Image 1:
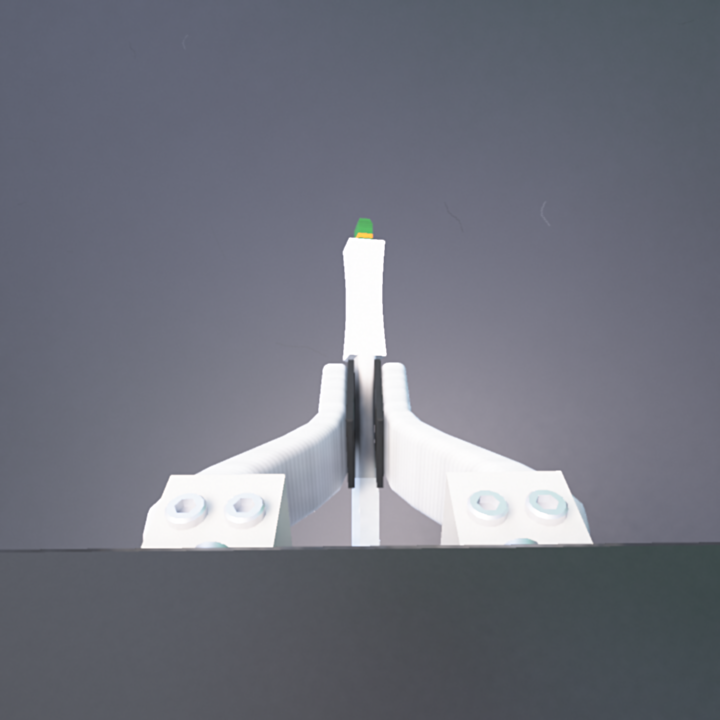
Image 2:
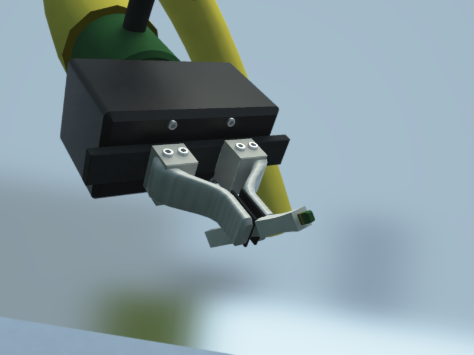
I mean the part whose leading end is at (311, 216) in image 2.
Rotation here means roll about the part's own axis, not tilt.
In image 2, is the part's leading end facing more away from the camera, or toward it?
toward
